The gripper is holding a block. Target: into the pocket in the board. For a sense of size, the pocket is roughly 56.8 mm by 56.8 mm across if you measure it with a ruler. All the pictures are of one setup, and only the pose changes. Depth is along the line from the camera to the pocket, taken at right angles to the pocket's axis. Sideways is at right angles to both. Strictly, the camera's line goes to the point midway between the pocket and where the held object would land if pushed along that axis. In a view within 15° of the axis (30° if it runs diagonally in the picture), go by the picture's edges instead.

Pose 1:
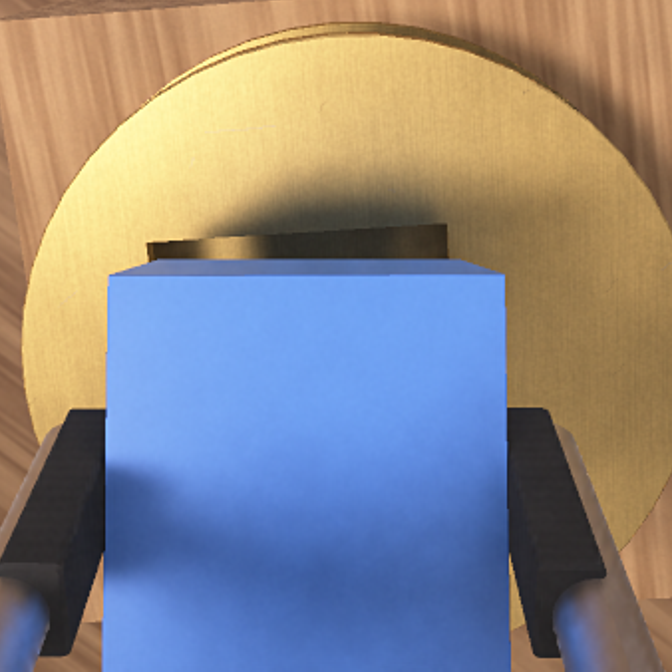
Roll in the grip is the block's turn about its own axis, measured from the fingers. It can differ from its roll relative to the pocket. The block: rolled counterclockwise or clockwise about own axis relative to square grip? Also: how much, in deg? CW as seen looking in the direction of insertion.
0°

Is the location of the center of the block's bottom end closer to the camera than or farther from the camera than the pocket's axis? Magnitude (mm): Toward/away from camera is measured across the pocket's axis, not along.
farther, 0.3 mm

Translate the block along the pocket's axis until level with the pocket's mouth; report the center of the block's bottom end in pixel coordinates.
(313, 375)

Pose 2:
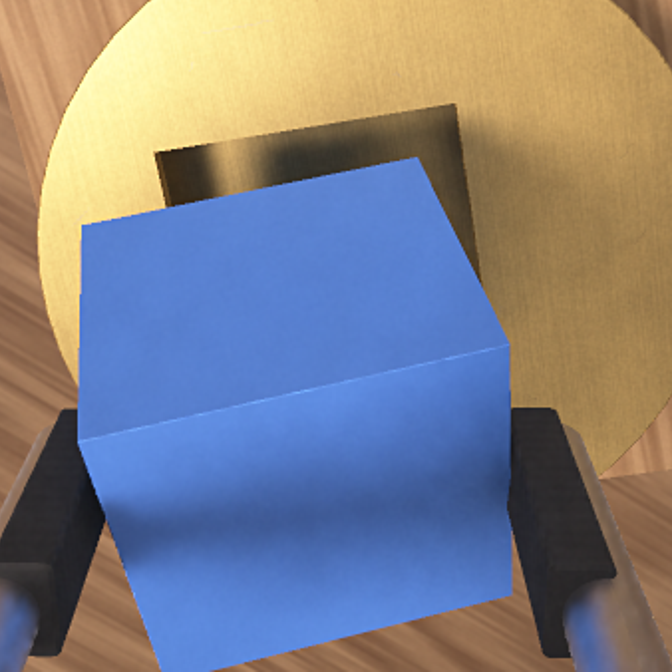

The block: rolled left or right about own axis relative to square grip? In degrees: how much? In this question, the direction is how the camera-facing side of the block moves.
left, 6°

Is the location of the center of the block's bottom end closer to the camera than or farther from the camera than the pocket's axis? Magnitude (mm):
farther, 1.7 mm

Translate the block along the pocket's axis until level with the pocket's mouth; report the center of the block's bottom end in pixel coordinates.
(281, 272)

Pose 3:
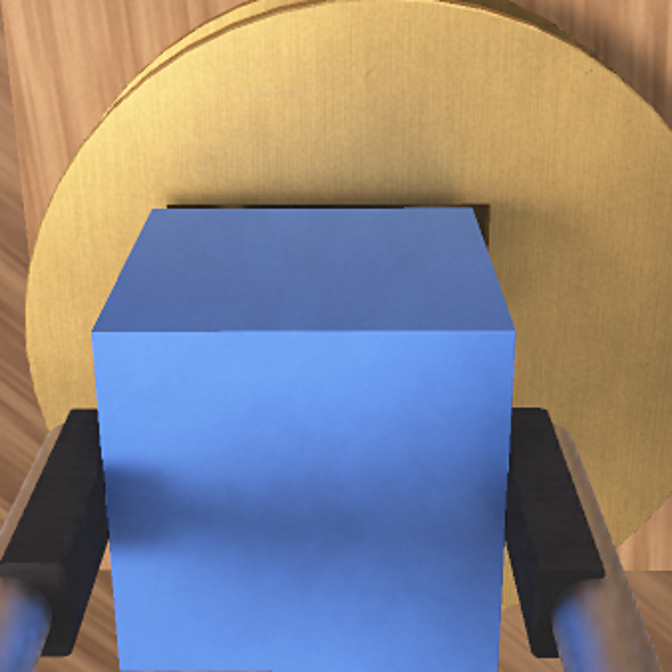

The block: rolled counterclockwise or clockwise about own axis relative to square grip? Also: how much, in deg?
0°

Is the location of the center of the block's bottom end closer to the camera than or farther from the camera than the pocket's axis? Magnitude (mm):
closer, 2.5 mm

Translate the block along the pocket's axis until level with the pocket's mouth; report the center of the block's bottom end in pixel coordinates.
(314, 335)

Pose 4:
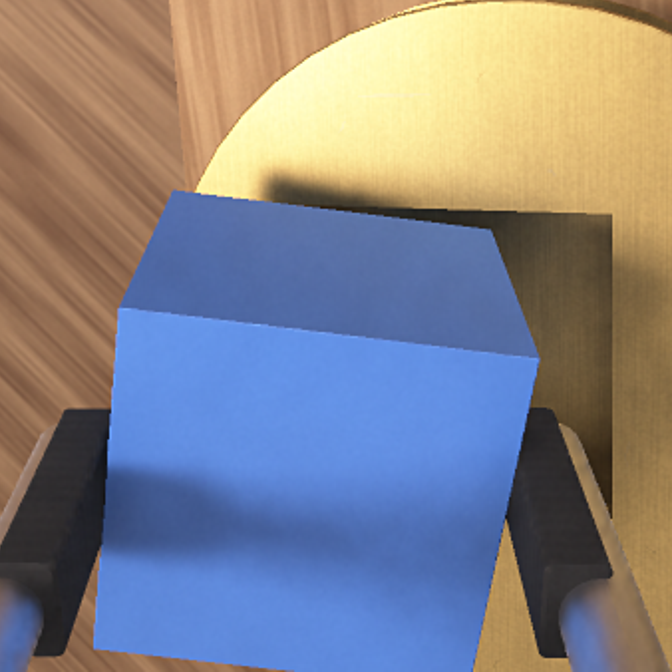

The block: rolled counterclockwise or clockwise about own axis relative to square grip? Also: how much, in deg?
clockwise, 8°

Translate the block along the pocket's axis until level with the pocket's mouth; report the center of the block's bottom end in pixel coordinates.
(330, 327)

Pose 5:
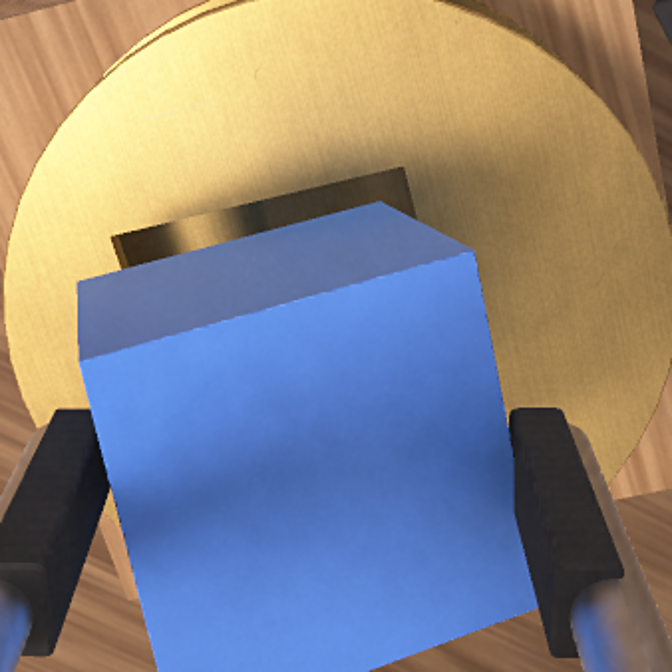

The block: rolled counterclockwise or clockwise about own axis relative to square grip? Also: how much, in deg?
counterclockwise, 12°

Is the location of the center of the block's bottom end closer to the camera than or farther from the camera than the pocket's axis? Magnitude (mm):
farther, 1.5 mm

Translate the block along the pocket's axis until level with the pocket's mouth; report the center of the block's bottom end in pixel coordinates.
(272, 339)

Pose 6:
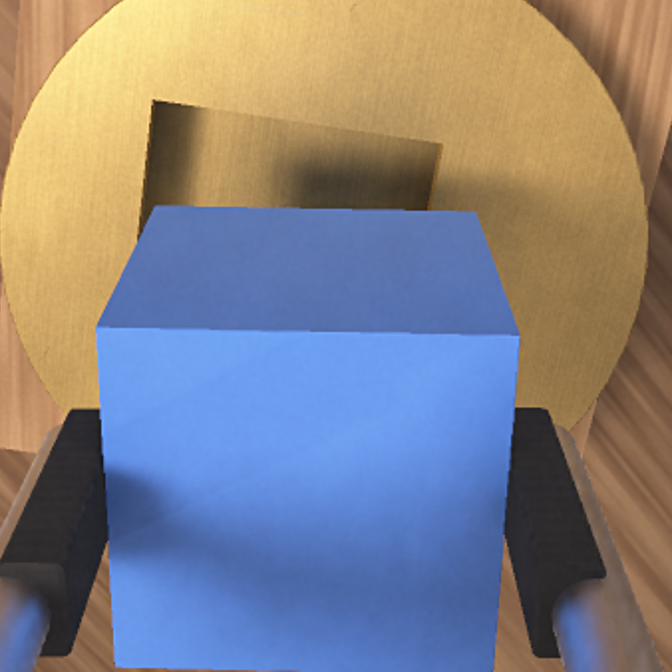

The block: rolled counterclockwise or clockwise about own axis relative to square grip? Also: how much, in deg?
clockwise, 1°

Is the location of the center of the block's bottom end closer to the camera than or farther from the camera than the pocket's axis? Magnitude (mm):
farther, 6.2 mm

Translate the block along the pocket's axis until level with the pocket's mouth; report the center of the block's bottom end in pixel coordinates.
(316, 287)

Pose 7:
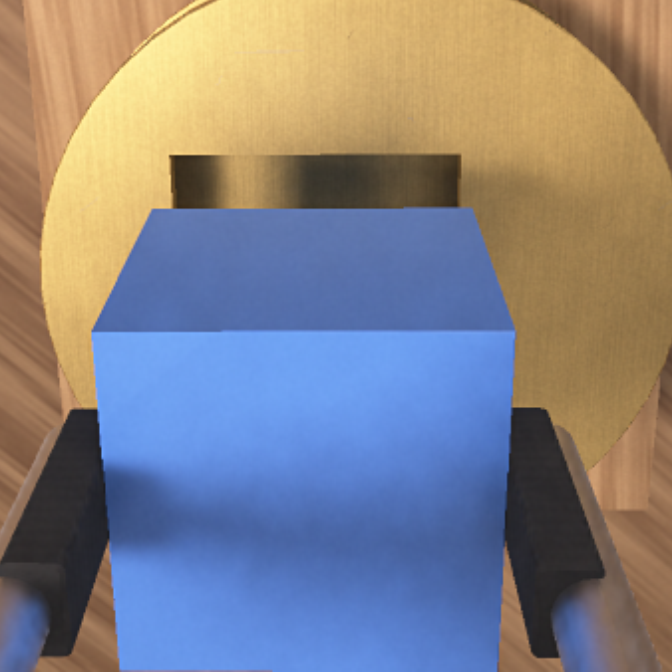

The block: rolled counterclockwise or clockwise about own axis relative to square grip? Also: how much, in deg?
0°

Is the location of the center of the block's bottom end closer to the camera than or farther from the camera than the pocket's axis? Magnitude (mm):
0.0 mm

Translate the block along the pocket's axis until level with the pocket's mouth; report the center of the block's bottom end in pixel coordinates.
(316, 287)

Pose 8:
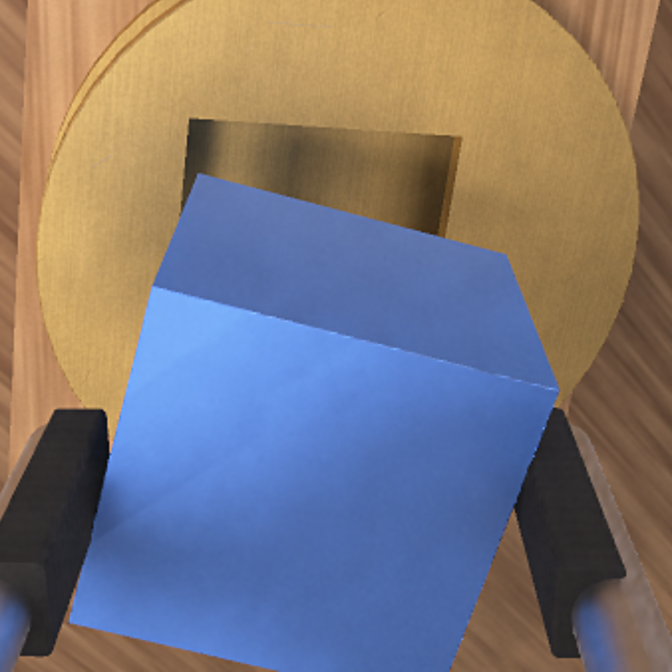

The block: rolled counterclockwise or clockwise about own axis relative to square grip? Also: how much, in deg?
clockwise, 16°

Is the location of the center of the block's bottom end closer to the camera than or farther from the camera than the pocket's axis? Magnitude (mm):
farther, 0.2 mm

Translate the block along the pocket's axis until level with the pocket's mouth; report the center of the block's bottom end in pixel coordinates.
(283, 268)
